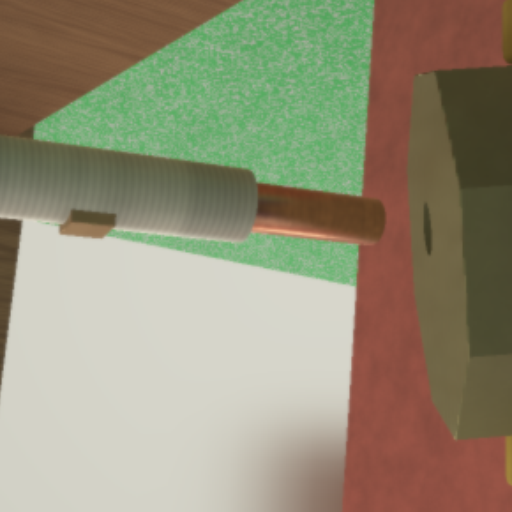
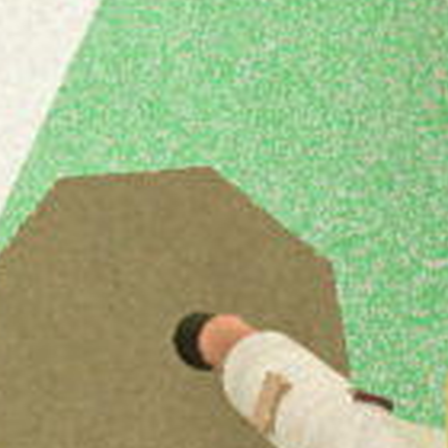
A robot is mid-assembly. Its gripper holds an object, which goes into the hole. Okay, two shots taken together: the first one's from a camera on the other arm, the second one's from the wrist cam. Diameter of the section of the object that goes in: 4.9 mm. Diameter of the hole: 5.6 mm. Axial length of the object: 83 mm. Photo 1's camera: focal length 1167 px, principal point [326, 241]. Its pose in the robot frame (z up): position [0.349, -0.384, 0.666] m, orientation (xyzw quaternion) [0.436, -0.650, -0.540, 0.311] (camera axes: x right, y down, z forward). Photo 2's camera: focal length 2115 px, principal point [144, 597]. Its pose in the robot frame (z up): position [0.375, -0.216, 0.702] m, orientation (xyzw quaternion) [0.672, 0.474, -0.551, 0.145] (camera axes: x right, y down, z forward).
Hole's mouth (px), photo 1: [427, 228]
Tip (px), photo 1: [374, 222]
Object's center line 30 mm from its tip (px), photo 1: [89, 187]
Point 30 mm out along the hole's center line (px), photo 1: [138, 249]
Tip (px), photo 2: [225, 341]
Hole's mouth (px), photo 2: [202, 341]
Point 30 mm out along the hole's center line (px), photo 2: [313, 245]
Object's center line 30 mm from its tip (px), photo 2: [314, 416]
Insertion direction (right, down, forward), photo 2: [-0.26, 0.14, 0.95]
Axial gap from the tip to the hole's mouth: 0.006 m
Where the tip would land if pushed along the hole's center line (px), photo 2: [207, 356]
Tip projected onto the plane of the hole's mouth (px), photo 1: [427, 218]
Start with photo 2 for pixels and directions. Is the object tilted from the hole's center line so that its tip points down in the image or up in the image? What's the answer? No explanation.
Up
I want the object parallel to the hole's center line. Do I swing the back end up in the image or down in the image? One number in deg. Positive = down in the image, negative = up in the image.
-26
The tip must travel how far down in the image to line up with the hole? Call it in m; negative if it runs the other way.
-0.001
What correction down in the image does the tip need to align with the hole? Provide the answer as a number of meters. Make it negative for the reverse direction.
-0.001
